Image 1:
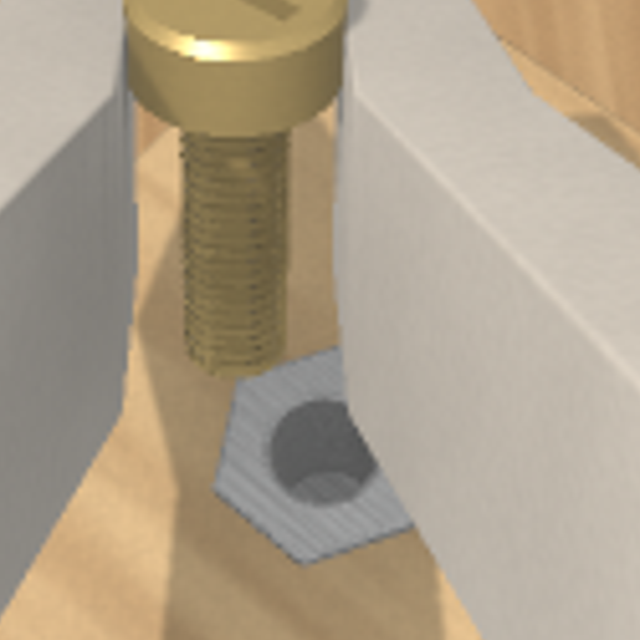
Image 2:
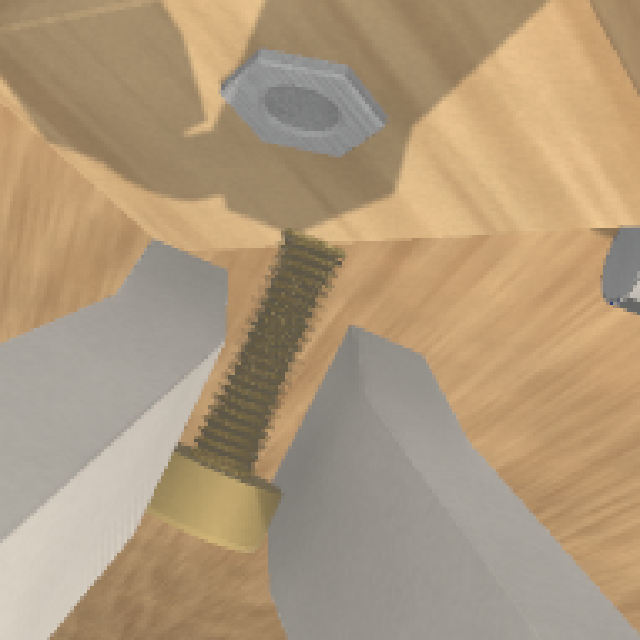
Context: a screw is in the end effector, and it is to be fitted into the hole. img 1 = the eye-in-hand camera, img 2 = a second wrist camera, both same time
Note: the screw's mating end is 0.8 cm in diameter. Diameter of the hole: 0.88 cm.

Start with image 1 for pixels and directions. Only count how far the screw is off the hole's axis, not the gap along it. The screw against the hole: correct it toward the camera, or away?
toward the camera
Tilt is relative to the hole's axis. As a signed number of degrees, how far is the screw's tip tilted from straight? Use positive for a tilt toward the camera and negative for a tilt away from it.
+23°
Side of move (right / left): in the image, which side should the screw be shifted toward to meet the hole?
Right
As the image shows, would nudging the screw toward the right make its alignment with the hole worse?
No
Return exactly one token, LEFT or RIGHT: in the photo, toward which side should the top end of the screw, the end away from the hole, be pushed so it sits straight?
LEFT
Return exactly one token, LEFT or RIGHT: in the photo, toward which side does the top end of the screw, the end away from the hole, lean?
RIGHT
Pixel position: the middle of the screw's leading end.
[235, 345]
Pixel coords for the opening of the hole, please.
[323, 448]
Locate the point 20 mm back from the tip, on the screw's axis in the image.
[235, 144]
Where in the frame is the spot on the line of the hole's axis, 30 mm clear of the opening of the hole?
[310, 298]
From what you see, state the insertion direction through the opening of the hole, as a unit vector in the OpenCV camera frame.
[0.06, 0.53, 0.85]
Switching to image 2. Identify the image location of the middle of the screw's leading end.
[316, 240]
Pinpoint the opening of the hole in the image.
[300, 112]
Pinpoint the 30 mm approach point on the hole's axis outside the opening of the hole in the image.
[229, 357]
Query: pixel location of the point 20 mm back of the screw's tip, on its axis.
[244, 408]
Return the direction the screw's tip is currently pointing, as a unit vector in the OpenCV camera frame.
[0.39, -0.92, 0.02]
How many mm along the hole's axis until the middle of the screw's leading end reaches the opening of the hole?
12.0 mm
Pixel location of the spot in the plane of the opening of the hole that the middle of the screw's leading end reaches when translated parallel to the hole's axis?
[341, 149]
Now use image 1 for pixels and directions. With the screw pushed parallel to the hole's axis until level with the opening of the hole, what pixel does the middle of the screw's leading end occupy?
[245, 401]
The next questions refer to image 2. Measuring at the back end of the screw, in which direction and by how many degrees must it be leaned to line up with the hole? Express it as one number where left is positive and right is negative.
-8°
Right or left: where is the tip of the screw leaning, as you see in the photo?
right
